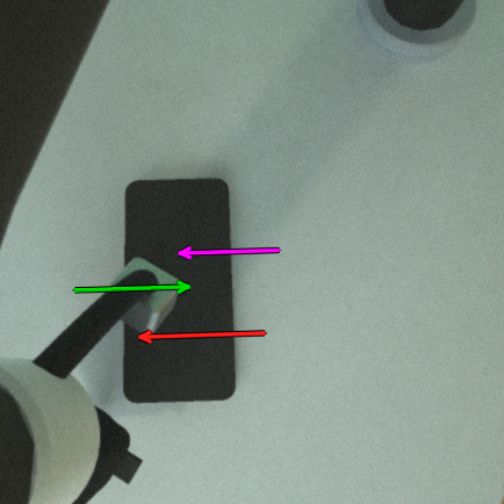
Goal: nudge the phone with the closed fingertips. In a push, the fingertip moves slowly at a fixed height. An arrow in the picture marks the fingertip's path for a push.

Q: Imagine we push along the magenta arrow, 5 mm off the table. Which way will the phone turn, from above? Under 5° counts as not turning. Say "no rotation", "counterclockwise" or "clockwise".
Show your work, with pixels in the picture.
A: The push goes from (278, 250) to (180, 253).
In the picture, it goes mostly left.
The center of mass is at (178, 286).
The push's line passes above the center of mass.
Pushing left, above the center of mass, turns it counterclockwise.
Answer: counterclockwise
